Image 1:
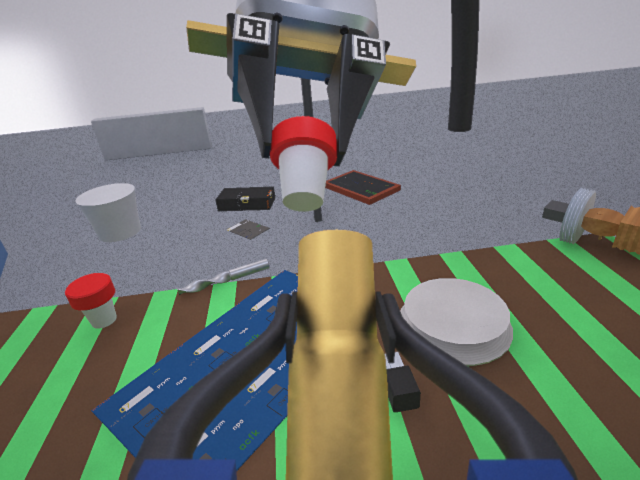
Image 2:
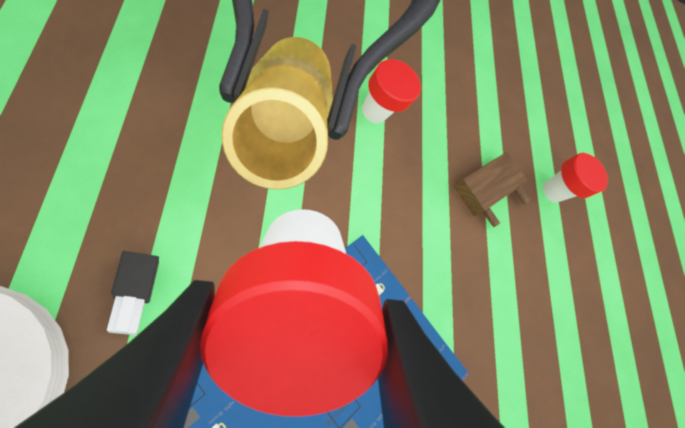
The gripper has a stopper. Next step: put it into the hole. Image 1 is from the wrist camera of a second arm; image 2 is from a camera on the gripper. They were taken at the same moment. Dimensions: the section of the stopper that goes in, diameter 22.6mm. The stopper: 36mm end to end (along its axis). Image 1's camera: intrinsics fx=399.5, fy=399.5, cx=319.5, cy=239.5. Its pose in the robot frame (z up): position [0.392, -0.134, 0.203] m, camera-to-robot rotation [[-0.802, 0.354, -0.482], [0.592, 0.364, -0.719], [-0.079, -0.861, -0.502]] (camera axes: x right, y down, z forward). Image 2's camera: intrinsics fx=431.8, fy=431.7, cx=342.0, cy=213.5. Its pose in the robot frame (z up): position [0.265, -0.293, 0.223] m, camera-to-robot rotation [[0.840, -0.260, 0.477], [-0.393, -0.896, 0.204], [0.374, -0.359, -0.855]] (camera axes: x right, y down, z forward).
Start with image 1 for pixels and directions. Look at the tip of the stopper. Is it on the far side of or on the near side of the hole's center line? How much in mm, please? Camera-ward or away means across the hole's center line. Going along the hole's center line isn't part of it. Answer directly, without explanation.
13 mm to the far side
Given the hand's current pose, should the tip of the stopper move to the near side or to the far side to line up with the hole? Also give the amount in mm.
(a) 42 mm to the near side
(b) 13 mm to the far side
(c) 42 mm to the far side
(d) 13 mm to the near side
d
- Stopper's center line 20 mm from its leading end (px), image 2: [299, 296]
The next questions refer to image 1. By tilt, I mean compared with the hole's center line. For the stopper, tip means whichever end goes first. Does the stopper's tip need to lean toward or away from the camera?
It needs to lean away from the camera.
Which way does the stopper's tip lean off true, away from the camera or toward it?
Toward
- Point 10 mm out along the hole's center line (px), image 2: [271, 154]
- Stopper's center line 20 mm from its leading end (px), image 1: [303, 164]
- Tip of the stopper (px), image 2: [303, 243]
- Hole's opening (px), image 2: [274, 141]
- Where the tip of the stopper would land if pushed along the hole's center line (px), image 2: [307, 198]
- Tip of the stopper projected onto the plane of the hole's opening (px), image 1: [302, 255]
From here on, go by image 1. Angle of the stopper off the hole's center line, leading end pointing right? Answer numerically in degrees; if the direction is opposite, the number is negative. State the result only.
0.4
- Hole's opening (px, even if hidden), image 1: [335, 243]
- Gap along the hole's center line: 26 mm
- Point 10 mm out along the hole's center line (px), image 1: [334, 221]
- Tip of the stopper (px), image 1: [302, 202]
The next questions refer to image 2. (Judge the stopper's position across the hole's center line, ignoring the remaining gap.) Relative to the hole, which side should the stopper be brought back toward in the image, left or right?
Left
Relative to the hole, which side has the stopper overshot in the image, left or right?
Right
